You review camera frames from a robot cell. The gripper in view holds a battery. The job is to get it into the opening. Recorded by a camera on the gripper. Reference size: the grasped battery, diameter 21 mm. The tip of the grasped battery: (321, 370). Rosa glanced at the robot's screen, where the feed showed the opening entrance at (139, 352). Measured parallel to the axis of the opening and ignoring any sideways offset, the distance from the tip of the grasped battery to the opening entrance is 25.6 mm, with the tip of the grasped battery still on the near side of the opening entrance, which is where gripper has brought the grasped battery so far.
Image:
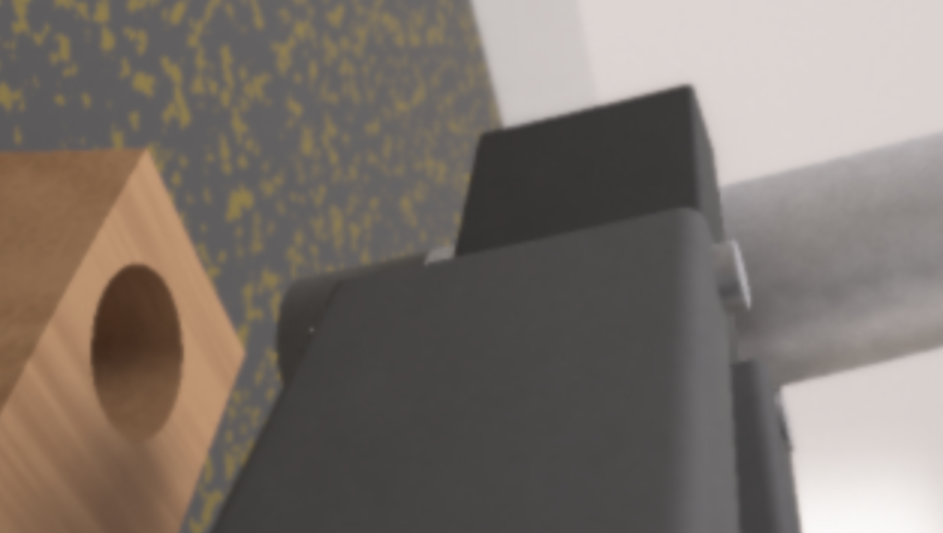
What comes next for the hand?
Swing the battery's rear end 9° toward the bottom of the picture and 3° further from the camera, pivoting on its tip. Shift the battery 1 mm toward the top of the picture and 4 mm further from the camera. Then push it straight in.
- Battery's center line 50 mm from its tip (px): (779, 279)
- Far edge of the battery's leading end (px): (360, 369)
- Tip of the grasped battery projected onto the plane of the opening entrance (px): (123, 363)
